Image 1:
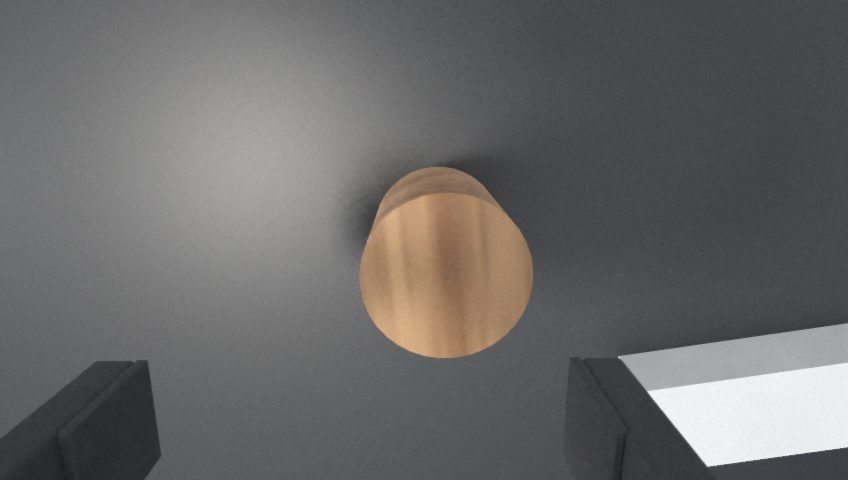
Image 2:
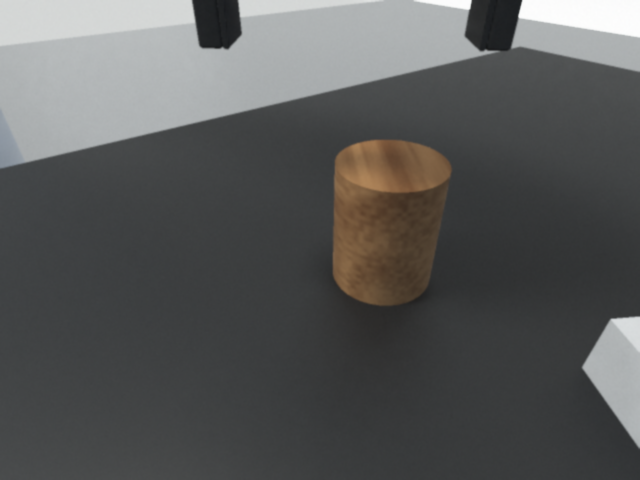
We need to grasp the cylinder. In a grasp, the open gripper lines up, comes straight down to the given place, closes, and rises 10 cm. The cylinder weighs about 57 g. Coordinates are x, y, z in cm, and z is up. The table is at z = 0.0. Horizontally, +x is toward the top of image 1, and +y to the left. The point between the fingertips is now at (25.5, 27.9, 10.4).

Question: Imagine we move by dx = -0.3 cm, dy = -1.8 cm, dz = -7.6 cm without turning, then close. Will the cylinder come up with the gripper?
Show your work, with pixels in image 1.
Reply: Open fingertips: (325, 284) and (555, 283)
Their height above the table: 2.7 cm
Way in: clear.
The fingers overlap it by 3.0 cm from their tips.
Width at the pads: 4.5 cm
Once gripped, the pads press on it about 10° from head-on.
Weight: about 57 g
Center of mass: (441, 249), 1.3 cm horizontally from the middle of where it's gripped
The pads can hold that.
Answer: Yes.

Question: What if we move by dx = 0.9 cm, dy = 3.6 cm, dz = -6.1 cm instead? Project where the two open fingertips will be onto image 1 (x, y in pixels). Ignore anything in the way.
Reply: (127, 264) and (386, 263)

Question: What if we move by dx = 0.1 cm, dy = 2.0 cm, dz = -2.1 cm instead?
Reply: (107, 351) and (449, 349)

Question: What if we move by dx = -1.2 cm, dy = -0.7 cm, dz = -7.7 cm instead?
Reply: (291, 309) and (519, 308)

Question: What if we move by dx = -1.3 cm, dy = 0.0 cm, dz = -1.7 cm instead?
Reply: (201, 418) and (542, 415)

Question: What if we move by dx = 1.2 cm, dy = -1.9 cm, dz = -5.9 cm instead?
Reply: (314, 255) and (575, 254)
